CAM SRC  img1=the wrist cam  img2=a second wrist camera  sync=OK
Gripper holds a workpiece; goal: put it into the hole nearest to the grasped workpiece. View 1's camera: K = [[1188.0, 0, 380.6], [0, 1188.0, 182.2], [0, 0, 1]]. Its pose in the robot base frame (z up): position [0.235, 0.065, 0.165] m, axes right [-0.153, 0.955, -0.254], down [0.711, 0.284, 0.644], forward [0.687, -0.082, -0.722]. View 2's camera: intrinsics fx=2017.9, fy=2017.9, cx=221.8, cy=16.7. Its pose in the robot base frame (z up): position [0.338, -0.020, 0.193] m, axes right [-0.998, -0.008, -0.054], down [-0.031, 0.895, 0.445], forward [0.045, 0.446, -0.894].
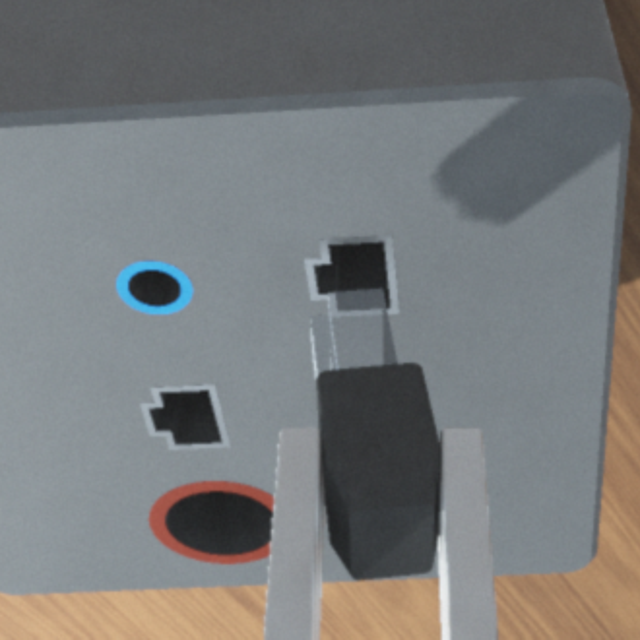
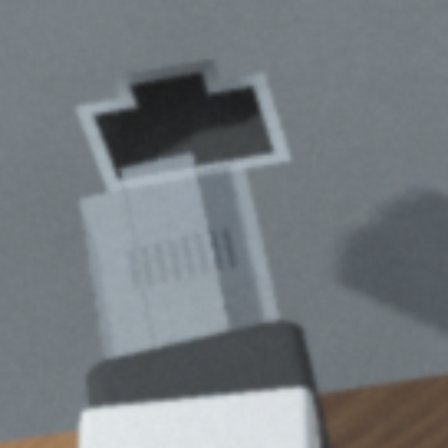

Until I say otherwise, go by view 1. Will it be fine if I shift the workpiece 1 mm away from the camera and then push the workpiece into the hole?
No. That move goes the wrong way. Tilt the workpiece's rear end 6.9 degrees left and 8.8 degrees away from the camera, pivoting on its tip. Roll it 4.3 degrees counterclockwise, as seen from its rear end. Shift the workpiece 1 mm toward the camera. Then guide it straight in.
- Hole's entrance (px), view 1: (360, 277)
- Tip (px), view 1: (355, 327)
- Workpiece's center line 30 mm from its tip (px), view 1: (386, 512)
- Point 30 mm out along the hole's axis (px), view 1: (356, 474)
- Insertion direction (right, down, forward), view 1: [0.00, -0.65, 0.76]
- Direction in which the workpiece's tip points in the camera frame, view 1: [-0.12, -0.53, 0.84]
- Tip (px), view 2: (169, 206)
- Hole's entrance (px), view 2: (184, 133)
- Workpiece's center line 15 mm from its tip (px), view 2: (204, 385)
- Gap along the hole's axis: 8 mm
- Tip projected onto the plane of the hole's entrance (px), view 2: (170, 130)
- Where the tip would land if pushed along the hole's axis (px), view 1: (356, 282)
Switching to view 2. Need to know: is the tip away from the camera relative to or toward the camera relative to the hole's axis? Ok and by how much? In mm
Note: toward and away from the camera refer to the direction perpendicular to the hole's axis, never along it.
0 mm
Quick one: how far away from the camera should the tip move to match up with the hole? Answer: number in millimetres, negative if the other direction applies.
0
